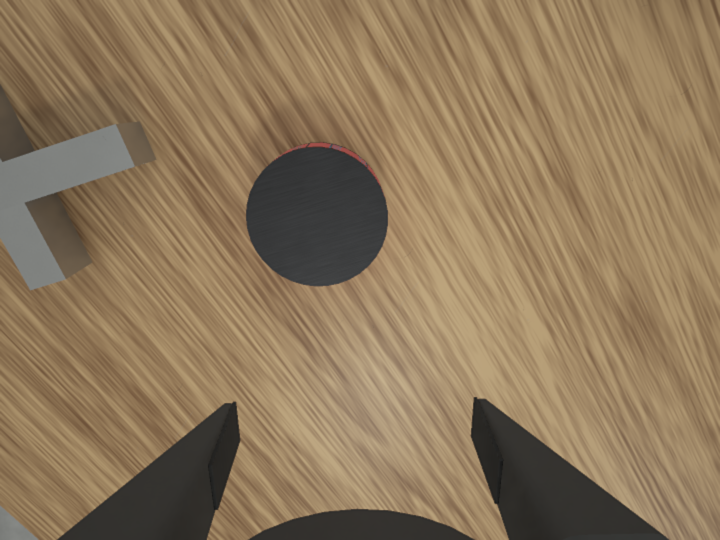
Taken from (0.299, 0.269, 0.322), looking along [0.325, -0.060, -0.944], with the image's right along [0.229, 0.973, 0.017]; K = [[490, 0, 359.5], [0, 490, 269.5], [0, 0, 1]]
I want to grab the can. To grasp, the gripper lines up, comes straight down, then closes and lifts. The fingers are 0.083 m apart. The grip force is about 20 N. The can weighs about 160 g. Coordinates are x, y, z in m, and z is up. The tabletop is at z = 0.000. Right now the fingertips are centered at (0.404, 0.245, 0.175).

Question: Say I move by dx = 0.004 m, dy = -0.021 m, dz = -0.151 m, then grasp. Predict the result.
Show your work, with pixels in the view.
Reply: Open fingertips: (260, 287) and (387, 285)
Their height above the table: 0.023 m
Way in: clear.
The fingers overlap it by 0.012 m from their tips.
They only catch its edge, so the first finger pushes it aside.
Answer: A finger catches its edge, and pushes it aside.

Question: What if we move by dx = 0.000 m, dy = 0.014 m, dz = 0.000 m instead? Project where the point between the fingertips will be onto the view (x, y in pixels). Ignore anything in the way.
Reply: (393, 410)

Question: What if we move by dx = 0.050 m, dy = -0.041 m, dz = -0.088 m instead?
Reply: (304, 409)

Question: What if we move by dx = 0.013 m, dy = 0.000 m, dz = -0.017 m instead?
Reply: (362, 420)

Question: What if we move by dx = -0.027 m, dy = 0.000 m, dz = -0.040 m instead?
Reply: (339, 305)
